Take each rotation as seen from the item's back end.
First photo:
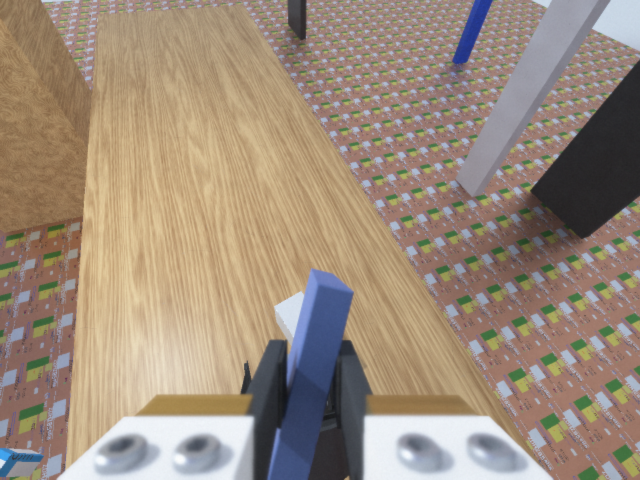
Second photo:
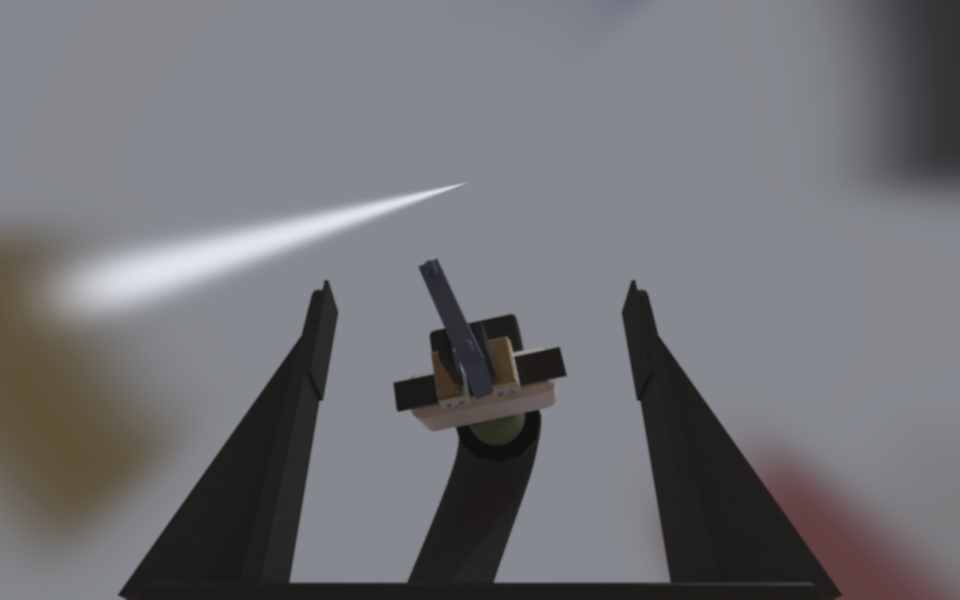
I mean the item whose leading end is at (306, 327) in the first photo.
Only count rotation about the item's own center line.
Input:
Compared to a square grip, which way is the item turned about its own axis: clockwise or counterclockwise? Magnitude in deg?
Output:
clockwise, 13°
